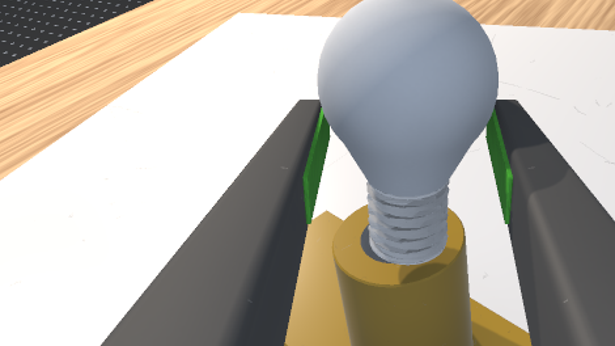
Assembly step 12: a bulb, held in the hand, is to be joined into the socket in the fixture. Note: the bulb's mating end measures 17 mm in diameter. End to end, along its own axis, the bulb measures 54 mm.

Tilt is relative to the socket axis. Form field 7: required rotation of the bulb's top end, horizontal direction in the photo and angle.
Left, 6°

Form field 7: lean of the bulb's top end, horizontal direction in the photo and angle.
Right, 6°

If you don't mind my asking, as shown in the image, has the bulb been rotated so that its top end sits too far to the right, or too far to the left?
Its top end sits 6° too far to the right.

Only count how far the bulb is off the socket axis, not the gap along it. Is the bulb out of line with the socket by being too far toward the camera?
Yes

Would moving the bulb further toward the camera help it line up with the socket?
No

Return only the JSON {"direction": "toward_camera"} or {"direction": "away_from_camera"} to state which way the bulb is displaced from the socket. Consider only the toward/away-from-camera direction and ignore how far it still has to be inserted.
{"direction": "toward_camera"}

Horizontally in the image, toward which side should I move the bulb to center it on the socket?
The left.

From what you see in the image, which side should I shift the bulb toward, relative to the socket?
The left

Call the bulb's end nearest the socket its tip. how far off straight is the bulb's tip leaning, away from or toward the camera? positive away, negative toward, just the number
-3°

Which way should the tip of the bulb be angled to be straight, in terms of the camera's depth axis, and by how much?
Away from the camera, 3°
